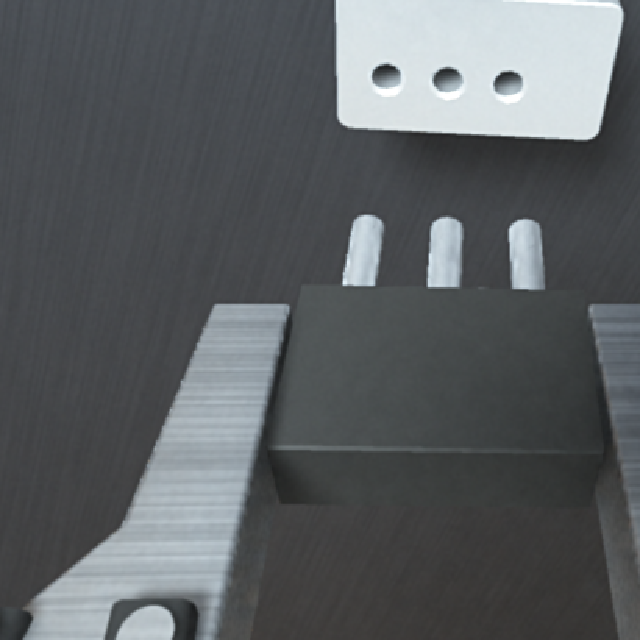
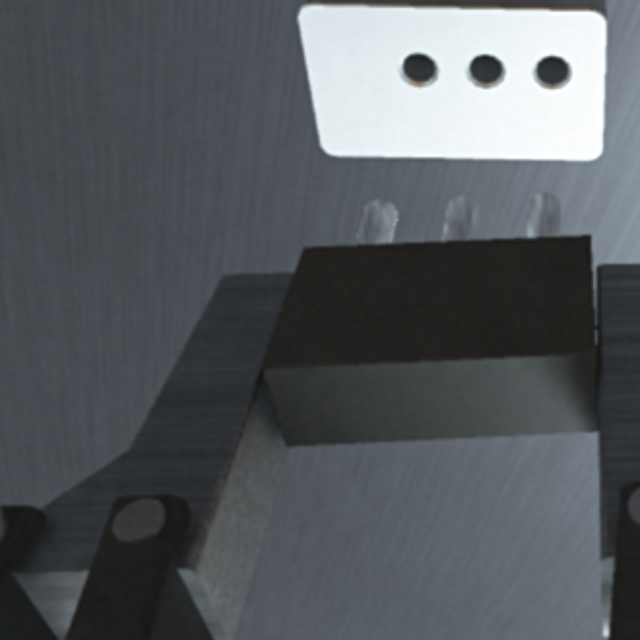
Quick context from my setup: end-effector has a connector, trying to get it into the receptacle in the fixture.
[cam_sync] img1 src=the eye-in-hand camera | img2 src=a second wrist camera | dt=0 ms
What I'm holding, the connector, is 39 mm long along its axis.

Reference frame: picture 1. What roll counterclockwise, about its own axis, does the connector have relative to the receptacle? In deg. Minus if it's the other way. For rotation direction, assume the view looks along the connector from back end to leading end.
3

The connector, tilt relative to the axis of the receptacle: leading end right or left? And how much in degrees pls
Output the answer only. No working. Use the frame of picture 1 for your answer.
2 degrees right

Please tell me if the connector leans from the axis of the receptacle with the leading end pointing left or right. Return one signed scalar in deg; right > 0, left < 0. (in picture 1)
2

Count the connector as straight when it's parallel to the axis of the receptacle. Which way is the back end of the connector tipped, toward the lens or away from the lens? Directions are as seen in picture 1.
Away from the lens
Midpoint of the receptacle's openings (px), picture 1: [447, 82]
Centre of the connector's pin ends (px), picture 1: [447, 228]
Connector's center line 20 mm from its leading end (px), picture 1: [442, 338]
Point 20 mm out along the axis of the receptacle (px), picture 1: [447, 144]
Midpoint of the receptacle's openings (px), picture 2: [485, 71]
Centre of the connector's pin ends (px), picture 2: [463, 209]
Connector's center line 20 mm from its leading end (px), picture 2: [451, 296]
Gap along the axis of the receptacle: 40.9 mm
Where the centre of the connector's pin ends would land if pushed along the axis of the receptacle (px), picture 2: [485, 70]
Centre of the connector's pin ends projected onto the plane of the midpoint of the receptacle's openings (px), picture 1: [447, 83]

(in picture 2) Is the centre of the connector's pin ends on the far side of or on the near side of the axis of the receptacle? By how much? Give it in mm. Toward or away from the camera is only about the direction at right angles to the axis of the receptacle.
0.2 mm to the near side

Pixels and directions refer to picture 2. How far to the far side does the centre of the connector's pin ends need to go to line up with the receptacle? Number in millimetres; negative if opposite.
0.2

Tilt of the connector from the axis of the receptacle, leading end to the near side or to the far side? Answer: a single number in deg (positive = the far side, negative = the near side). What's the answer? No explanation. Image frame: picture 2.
4

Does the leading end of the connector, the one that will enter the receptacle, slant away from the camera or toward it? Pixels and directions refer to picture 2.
away
